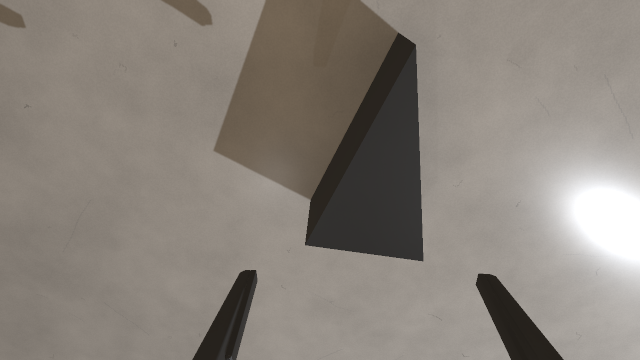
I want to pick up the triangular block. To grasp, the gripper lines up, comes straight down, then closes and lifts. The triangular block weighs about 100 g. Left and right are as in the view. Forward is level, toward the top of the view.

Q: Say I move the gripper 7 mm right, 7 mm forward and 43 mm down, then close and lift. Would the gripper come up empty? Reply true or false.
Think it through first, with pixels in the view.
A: Open fingertips: (290, 193) and (461, 194)
Their height above the table: 45 mm
Way in: clear.
Between the pads: nothing. They close 3 mm short of it.
Answer: true

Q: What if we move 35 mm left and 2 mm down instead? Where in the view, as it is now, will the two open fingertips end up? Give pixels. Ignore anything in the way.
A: (158, 267) and (369, 270)
